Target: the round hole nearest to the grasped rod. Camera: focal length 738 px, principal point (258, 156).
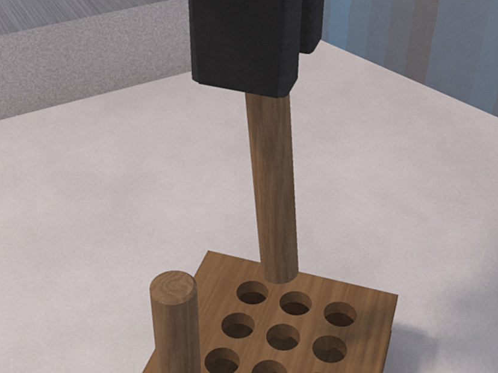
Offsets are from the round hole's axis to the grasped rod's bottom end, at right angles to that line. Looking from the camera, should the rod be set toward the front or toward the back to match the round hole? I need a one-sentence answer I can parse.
It should be set toward the back.
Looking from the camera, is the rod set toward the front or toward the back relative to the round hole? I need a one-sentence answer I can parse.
It is set toward the front.
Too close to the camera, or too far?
Too close.
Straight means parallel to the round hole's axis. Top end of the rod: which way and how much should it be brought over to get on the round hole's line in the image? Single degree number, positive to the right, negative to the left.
5°
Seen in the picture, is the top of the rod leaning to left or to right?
left
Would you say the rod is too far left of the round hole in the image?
Yes
